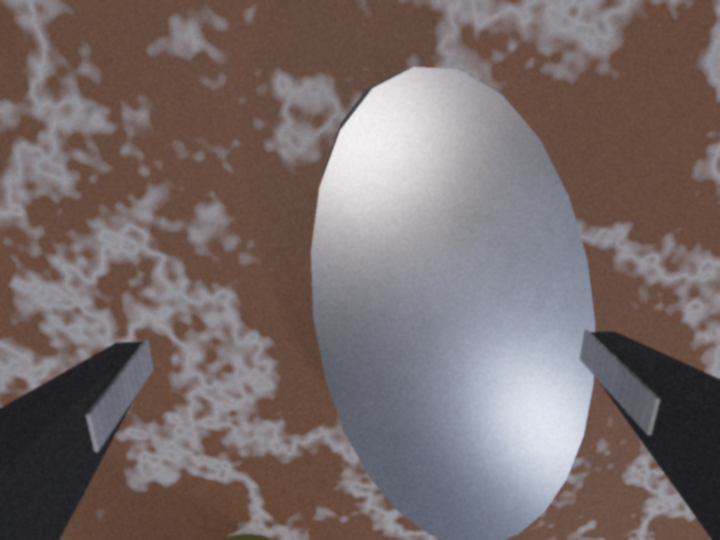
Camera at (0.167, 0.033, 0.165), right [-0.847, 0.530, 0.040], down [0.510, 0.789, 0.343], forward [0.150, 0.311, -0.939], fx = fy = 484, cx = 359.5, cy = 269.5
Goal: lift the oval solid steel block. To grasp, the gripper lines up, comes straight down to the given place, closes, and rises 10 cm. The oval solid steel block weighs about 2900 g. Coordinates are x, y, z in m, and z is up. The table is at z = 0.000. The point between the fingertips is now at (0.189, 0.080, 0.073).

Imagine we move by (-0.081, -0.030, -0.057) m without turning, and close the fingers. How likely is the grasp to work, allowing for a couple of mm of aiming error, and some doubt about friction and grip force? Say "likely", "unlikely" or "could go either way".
unlikely

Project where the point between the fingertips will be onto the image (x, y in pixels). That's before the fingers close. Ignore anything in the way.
(545, 32)
